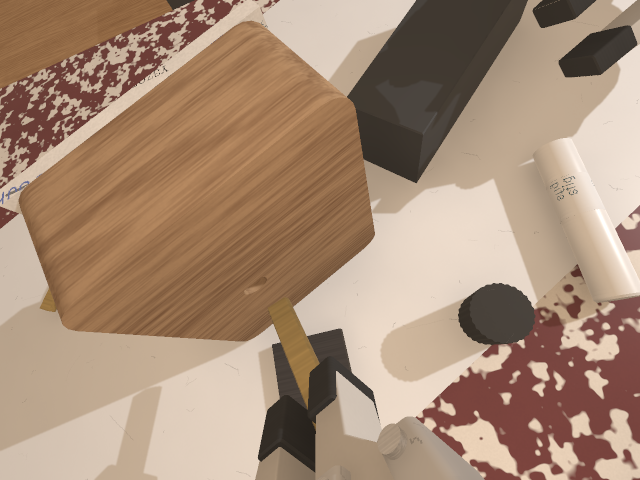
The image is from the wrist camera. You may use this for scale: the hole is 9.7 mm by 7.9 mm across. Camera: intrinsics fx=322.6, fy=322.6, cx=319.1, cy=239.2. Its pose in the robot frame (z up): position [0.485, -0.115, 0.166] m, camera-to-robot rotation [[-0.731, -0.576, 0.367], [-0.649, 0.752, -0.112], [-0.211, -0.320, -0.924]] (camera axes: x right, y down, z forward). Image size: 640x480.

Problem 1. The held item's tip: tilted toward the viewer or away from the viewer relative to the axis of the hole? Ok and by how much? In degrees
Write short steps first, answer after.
If it were straight, the held item would be seen about 72° from end-on
It's seen about 53° from end-on
Its rear end leans 72 - 53 = 19° toward the viewer, so its tip points away from the viewer
Answer: away, 19°

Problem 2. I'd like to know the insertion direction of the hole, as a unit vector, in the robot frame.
[0.98, -0.19, 0.00]

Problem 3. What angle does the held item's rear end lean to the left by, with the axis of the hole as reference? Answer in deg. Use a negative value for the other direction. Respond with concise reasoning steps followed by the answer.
Tip at [279, 305]
20 mm back along its center line: [299, 352]
If it were straight, that would be at [311, 352]
The difference has a component of 10.2 px to the left
At about 3.17 px/mm, that's 10.2 / 3.17 = 3.2 mm
Its rear end leans asin(3.2 / 20) = 9° that way, so its tip points to the right
Answer: 9

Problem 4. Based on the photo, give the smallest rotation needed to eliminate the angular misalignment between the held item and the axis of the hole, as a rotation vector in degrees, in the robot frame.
[-4, -20, 5]

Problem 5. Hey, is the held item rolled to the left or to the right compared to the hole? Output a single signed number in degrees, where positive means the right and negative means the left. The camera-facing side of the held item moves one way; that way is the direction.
3

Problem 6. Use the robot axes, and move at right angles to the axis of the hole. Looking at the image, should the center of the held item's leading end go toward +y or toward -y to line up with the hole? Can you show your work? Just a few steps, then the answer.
Move to the right ≈ -2.8 mm, along [-0.18, -0.96, -0.20]
Move away from the viewer ≈ -0.5 mm, along [0.04, 0.20, -0.98]
y: -2.8 × -0.96 + -0.5 × 0.2 = 2.6 mm
Answer: +y
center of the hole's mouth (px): [255, 285]
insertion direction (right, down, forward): [-0.60, -0.71, 0.38]
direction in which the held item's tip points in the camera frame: [-0.41, -0.60, 0.69]
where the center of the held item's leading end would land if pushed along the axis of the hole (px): [262, 281]
